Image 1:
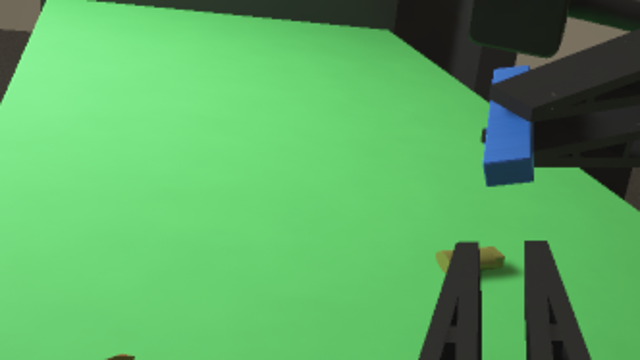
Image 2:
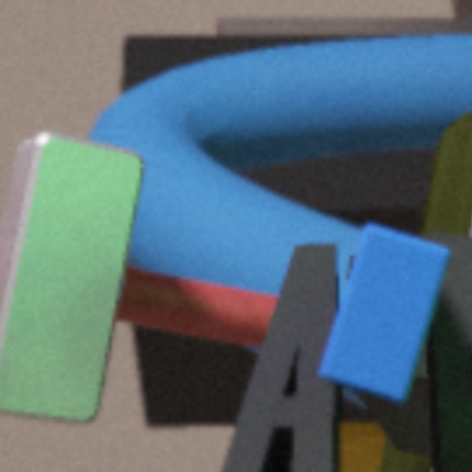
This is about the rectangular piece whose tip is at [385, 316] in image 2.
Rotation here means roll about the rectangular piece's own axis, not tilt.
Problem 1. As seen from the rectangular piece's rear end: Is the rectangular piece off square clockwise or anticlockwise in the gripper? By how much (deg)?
Clockwise, 18°

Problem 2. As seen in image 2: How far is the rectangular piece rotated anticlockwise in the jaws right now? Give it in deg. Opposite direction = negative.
-18

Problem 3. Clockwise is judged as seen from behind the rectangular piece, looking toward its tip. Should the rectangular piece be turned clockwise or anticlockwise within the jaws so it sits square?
Anticlockwise

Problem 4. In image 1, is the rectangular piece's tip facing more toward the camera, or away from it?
Toward
